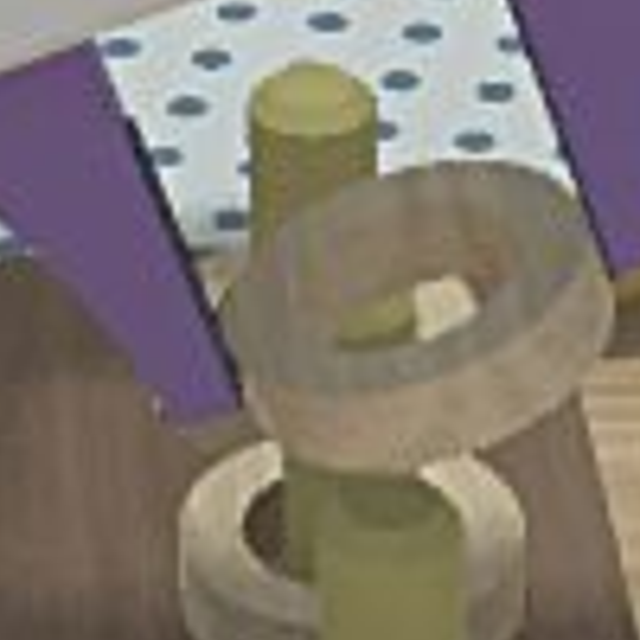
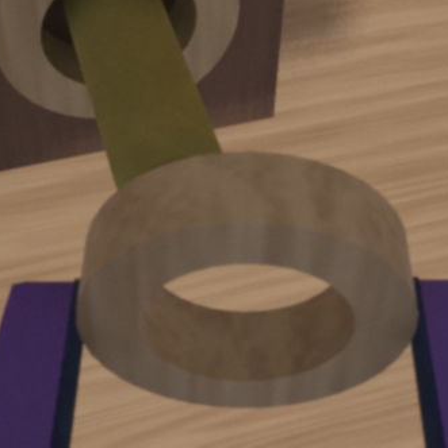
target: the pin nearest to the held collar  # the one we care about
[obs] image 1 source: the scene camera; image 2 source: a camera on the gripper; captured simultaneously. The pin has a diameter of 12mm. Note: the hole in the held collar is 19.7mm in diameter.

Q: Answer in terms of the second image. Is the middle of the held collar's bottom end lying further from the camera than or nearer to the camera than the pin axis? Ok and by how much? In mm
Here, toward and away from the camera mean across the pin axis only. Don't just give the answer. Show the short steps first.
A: The second image: leading end at (246, 255), pin at (174, 182)
The first image: leading end at (432, 351), pin at (390, 503)
Let g be the gap along the axis, d the offset away from the second image's camera, and s the offset to the right in the second image
s ≈ 4.3 mm
In the second image it looks 9.0 mm out along the axis: 0.78 g + 0.63 d - 0.02 s = 9.0
In the first image it looks 12.3 mm out along the axis: 0.82 g - 0.54 d + 0.19 s = 12.3
Solving: g = 12.9 mm, d = -1.6 mm
So: 1.6 mm nearer
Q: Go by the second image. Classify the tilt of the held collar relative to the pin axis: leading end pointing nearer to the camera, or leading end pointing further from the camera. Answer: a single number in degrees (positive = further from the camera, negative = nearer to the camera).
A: 4
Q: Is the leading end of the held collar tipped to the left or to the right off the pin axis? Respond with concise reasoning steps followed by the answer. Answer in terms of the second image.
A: Leading end at (246, 255)
10 mm back along its center line: (247, 347)
If it were straight, that would be at (280, 342)
The difference has a component of 32.9 px to the left
At about 11.19 px/mm, that's 32.9 / 11.19 = 2.9 mm
Its back end leans asin(2.9 / 10) = 17° that way, so its leading end points to the right
So: Right
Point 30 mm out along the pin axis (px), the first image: (387, 193)
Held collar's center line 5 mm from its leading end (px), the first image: (414, 303)
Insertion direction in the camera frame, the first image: [0.06, 0.88, 0.48]
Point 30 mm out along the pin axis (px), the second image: (262, 437)
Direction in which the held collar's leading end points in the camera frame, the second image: [0.00, -0.72, 0.69]
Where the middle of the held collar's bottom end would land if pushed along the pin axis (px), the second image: (209, 159)
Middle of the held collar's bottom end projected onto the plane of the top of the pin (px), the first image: (433, 483)
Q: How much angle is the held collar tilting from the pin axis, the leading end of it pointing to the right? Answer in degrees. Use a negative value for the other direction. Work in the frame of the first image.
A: 17
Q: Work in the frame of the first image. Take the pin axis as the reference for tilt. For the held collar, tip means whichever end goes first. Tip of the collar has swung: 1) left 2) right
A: 2
